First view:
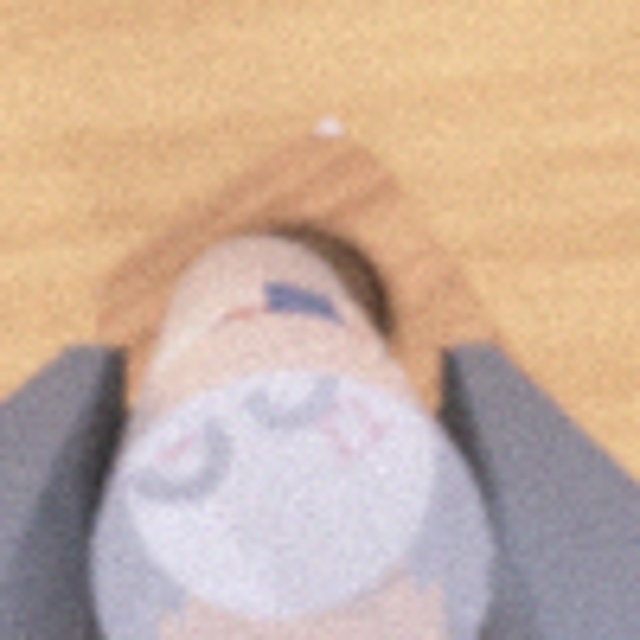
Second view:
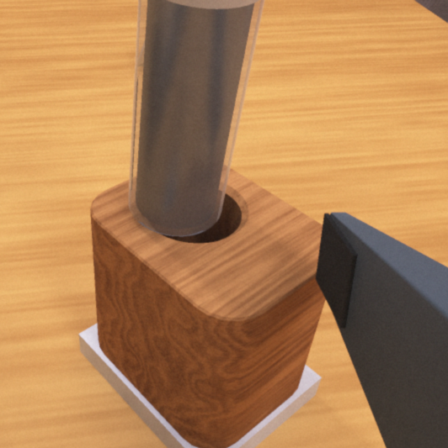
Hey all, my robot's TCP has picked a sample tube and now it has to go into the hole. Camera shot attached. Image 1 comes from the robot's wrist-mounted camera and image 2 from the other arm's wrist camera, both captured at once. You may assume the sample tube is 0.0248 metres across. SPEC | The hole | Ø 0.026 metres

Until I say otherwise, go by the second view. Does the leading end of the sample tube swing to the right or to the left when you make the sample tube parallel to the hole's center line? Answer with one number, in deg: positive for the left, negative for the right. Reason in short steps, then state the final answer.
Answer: Leading end at (174, 205)
50 mm back along its center line: (197, 26)
If it were straight, that would be at (185, 18)
The difference has a component of 12.5 px to the right
At about 4.82 px/mm, that's 12.5 / 4.82 = 2.6 mm
Its tail end leans asin(2.6 / 50) = 3° that way, so its leading end points to the left
Answer: -3
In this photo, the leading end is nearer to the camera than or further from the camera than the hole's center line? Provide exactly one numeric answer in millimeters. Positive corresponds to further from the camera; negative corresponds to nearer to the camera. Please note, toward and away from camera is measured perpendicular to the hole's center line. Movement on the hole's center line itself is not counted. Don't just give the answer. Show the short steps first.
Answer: Leading end at (174, 205), hole at (194, 207)
Gap along the axis ≈ 1.1 mm
Pushed straight in, it lands at (174, 209)
Its miss has a component of 3.3 px nearer to the camera
Scale that way ≈ 2.29 px/mm
Offset = 3.3 / 2.29 = 1.4 mm
Answer: -1.4
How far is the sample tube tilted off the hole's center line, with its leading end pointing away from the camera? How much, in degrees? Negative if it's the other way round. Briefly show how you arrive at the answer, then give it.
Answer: Leading end at (174, 205)
50 mm back along its center line: (197, 26)
If it were straight, that would be at (185, 18)
The difference has a component of 6.8 px nearer to the camera
At about 1.77 px/mm, that's 6.8 / 1.77 = 3.8 mm
Its tail end leans asin(3.8 / 50) = 4° that way, so its leading end points further from the camera
Answer: 4
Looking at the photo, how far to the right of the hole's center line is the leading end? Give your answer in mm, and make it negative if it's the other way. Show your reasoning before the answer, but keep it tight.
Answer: Leading end at (174, 205), hole at (194, 207)
Gap along the axis ≈ 1.1 mm
Pushed straight in, it lands at (174, 209)
Its miss has a component of 19.4 px to the left
Scale that way ≈ 3.74 px/mm
Offset = 19.4 / 3.74 = 5.2 mm
Answer: -5.2
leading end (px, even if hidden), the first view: (259, 327)
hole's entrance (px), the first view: (299, 323)
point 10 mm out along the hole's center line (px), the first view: (299, 326)
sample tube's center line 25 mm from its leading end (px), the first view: (263, 354)
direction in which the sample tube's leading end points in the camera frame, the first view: [-0.05, -0.16, 0.99]
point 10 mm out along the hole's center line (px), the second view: (196, 176)
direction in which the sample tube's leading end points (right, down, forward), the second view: [-0.07, 0.71, 0.70]
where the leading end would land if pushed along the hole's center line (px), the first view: (259, 327)
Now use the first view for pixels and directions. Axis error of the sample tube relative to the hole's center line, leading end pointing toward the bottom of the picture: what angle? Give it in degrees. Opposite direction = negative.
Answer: -5
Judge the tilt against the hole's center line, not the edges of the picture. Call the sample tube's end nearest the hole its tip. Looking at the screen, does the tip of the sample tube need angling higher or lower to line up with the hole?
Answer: Lower
